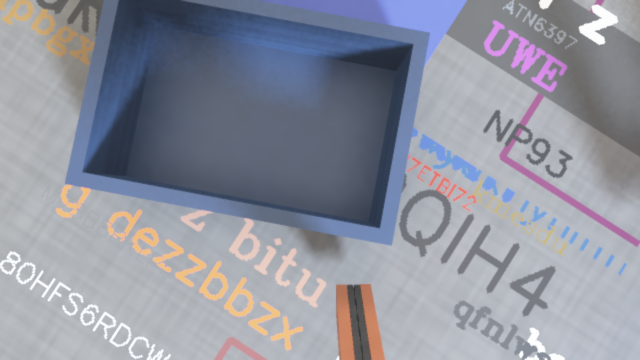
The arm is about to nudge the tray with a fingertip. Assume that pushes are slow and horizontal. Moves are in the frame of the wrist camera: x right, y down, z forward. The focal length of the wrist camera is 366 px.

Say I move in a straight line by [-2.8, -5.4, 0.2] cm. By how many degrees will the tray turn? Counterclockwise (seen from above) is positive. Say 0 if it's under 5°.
12
